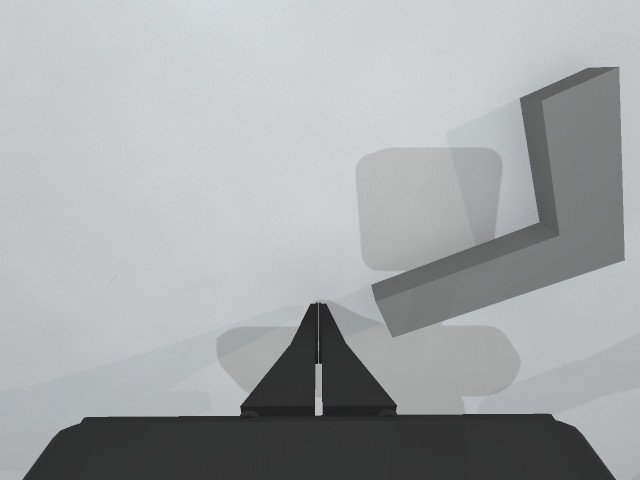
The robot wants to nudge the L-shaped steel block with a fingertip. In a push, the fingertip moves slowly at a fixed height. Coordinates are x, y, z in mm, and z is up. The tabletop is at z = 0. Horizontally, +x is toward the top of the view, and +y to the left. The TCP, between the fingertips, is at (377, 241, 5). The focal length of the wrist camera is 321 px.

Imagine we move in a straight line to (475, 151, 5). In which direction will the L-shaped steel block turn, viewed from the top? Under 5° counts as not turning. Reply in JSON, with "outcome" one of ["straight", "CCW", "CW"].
{"outcome": "CW"}

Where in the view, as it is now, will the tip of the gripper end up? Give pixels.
(629, 36)
